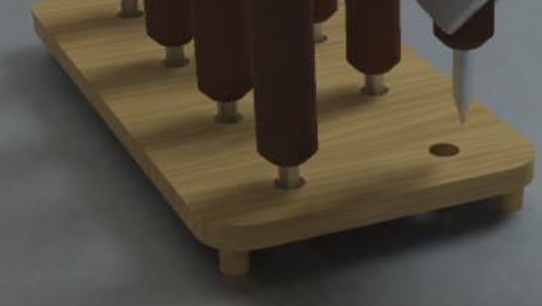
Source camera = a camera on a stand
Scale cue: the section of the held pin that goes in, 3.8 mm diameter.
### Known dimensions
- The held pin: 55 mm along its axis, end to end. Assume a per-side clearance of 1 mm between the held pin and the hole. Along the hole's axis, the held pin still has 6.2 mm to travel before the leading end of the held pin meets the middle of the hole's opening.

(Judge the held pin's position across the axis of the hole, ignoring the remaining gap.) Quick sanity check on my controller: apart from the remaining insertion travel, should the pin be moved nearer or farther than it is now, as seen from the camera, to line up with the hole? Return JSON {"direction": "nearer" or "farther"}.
{"direction": "farther"}
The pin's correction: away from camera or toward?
Away from the camera.
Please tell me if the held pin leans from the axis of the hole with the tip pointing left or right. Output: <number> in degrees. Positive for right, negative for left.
0
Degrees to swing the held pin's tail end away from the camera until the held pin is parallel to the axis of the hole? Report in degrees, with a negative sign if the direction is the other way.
-1
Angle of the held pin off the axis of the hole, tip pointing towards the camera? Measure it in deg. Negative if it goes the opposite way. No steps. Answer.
1
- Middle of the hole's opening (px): [444, 150]
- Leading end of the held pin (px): [462, 123]
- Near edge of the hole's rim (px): [443, 157]
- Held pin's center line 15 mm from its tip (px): [463, 44]
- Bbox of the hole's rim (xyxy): [428, 143, 459, 157]
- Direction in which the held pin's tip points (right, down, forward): [-0.01, 0.85, 0.53]
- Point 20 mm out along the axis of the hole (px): [445, 46]
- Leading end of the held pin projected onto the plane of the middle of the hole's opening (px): [462, 155]
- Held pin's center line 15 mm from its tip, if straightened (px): [464, 44]
